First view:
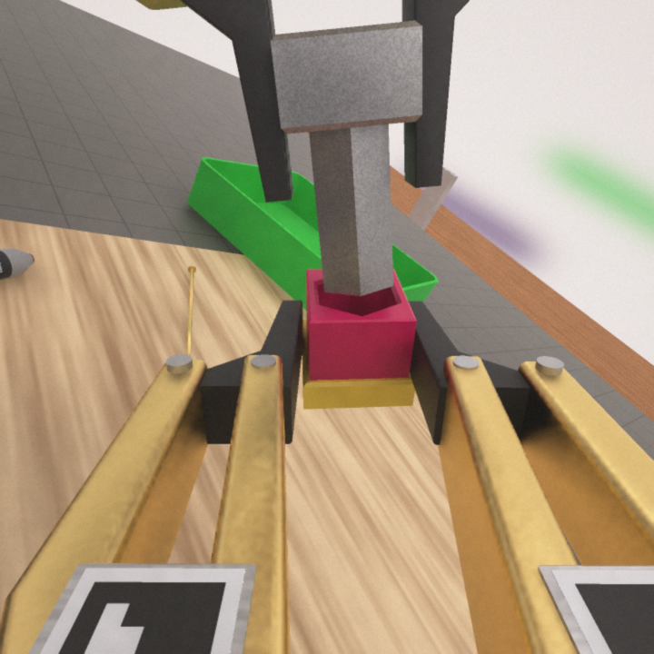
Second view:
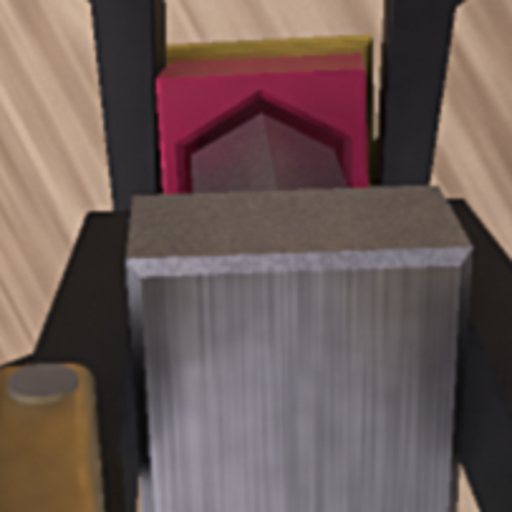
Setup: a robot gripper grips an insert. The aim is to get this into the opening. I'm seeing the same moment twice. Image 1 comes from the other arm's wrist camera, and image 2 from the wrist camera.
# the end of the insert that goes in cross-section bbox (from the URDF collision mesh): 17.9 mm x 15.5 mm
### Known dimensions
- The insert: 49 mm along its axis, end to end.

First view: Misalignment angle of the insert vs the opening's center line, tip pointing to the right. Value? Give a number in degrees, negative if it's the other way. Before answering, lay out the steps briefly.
Tip at (357, 282)
30 mm back along its center line: (348, 144)
If it were straight, that would be at (364, 146)
The difference has a component of 17.1 px to the left
At about 4.97 px/mm, that's 17.1 / 4.97 = 3.4 mm
Its back end leans asin(3.4 / 30) = 7° that way, so its tip points to the right
Answer: 7

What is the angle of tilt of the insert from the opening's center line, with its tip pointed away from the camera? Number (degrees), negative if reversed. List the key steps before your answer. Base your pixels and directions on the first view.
If it were straight, the insert would be seen about 63° from end-on
It's seen about 70° from end-on
Its back end leans 70 - 63 = 7° further from the camera, so its tip points nearer to the camera
Answer: -7

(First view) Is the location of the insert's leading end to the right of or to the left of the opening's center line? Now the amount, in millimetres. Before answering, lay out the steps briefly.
Tip at (357, 282), opening at (356, 291)
Gap along the axis ≈ 2.7 mm
Pushed straight in, it lands at (356, 292)
Its miss has a component of 0.3 px to the right
Scale that way ≈ 4.24 px/mm
Offset = 0.3 / 4.24 = 0.1 mm
Answer: 0.1 mm right

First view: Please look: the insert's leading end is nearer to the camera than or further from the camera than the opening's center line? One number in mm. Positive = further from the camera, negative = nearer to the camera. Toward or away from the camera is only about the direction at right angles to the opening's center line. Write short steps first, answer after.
The first view: tip at (357, 282), opening at (356, 291)
The second view: tip at (263, 190), opening at (264, 189)
Let g be the gap along the axis, d the offset away from the first view's camera, and s the offset to the right in the first view
s ≈ 0.1 mm
In the first view it looks 2.2 mm out along the axis: 0.88 g + 0.47 d = 2.2
In the second view it looks 0.2 mm out along the axis: 0.22 g + 0.97 d + 0.09 s = 0.2
Solving: g = 2.7 mm, d = -0.4 mm
Answer: -0.4

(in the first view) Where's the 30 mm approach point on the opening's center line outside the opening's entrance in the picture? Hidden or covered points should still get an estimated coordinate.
(363, 160)

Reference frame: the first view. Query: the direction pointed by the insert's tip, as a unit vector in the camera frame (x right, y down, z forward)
[0.09, 0.90, 0.42]

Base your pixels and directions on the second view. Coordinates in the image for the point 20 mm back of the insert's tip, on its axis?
(275, 261)

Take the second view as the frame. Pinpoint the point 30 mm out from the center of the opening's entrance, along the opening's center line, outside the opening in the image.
(250, 259)

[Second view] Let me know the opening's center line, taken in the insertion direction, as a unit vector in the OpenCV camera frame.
[0.09, -0.27, 0.96]

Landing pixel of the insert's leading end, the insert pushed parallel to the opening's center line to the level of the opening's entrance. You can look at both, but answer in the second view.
(264, 185)

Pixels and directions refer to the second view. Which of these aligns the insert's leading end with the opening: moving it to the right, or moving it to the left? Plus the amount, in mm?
0.0 mm
